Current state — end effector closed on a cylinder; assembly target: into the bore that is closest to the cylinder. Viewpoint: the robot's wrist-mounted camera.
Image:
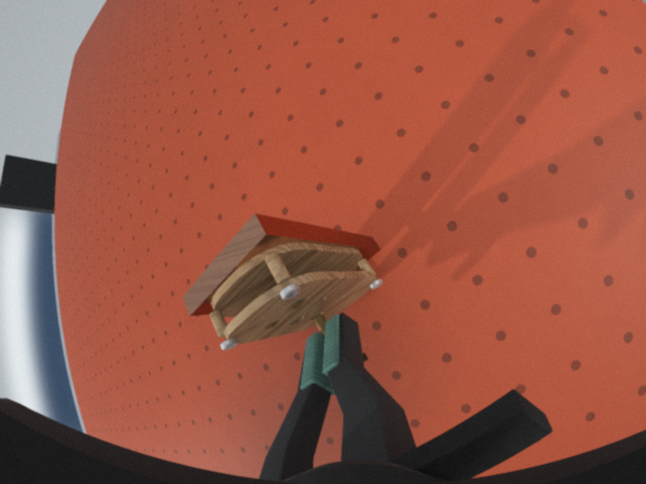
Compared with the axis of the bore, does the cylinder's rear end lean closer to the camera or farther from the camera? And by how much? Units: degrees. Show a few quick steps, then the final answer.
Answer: If it were straight, the cylinder would be seen about 78° from end-on
It's seen about 71° from end-on
Its rear end leans 78 - 71 = 7° closer to the camera, so its leading end points farther from the camera
=> Closer, 7°

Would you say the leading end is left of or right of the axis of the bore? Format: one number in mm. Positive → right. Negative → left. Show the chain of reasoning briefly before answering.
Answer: Leading end at (318, 317), bore at (316, 316)
Gap along the axis ≈ 0.9 mm
Pushed straight in, it lands at (317, 315)
Its miss has a component of 1.1 px right
Scale that way ≈ 2.09 px/mm
Offset = 1.1 / 2.09 = 0.5 mm
=> 0.5

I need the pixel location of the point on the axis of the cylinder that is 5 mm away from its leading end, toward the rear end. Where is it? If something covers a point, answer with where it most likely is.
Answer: (323, 326)

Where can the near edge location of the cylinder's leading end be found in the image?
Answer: (317, 315)

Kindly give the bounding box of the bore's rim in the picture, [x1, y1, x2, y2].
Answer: [310, 312, 322, 320]

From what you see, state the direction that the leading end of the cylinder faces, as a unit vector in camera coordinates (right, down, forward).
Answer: [-0.48, -0.72, 0.50]

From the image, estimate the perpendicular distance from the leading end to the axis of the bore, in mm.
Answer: 0.5 mm
